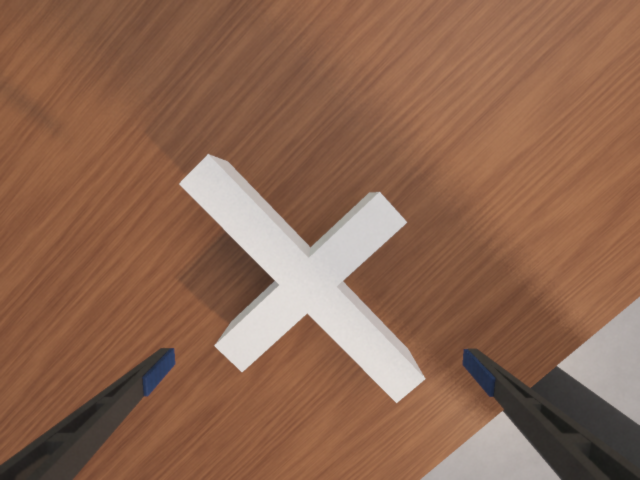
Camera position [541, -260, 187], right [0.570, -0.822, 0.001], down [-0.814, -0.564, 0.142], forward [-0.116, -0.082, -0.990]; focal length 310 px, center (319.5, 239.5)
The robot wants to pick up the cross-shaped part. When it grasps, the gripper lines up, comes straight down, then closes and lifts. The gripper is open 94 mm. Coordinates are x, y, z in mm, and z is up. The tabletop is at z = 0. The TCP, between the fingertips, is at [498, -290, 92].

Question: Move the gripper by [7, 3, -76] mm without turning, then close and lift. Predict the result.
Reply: It's held firmly, and lifts cleanly.

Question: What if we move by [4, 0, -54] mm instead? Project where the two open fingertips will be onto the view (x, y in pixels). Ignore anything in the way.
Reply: [229, 294] and [418, 294]
